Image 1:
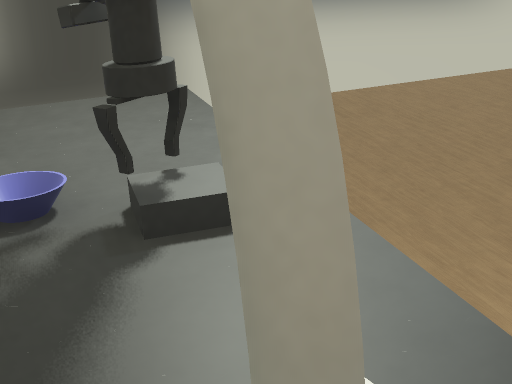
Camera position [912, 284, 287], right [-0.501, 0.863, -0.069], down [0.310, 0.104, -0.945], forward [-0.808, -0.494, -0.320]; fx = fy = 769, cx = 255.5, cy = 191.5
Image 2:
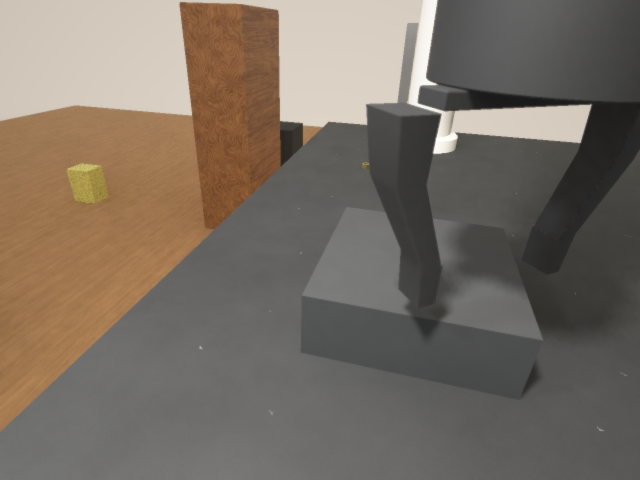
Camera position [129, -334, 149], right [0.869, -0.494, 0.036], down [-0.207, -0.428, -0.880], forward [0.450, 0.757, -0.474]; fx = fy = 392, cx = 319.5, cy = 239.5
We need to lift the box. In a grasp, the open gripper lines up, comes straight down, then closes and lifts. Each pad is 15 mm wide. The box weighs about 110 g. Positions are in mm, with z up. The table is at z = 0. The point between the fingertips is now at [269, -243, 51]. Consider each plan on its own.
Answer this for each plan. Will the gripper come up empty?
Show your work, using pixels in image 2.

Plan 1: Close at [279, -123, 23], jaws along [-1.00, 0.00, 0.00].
Open fingertips: [310, 234] and [383, 218]
Their height above the table: 23 mm
Way in: clear.
The fingers overlap it by 14 mm from their tips.
They only catch its edge, so the first finger pushes it aside.
Answer: Yes

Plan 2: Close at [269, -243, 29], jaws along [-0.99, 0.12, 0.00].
Open fingertips: [416, 333] and [520, 303]
Their height above the table: 29 mm
Way in: a finger hits the box at [413, 317].
Answer: Yes
